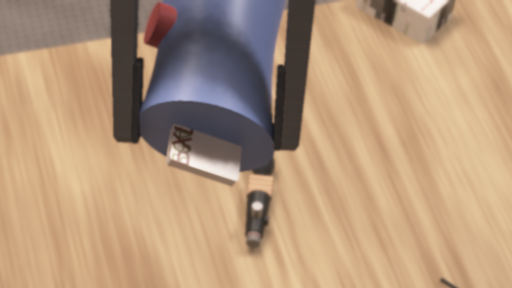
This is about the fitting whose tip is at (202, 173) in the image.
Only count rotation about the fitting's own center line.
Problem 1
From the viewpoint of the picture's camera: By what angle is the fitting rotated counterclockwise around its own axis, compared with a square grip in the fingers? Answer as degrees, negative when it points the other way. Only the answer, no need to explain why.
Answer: -23
